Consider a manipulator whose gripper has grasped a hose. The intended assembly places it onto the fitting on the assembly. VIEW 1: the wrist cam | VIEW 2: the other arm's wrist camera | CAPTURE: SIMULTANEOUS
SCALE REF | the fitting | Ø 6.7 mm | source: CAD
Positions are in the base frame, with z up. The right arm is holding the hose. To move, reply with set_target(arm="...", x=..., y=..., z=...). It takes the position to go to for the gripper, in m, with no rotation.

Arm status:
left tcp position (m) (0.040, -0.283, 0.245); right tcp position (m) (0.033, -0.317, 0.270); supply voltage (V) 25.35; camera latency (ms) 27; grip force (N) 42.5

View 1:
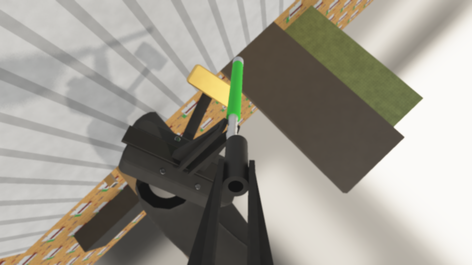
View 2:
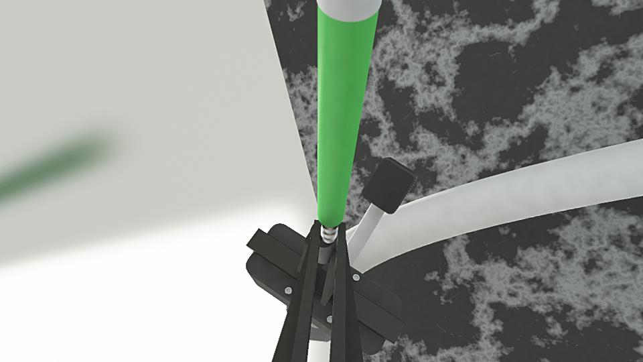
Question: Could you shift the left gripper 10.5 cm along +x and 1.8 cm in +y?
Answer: set_target(arm="left", x=0.145, y=-0.265, z=0.245)
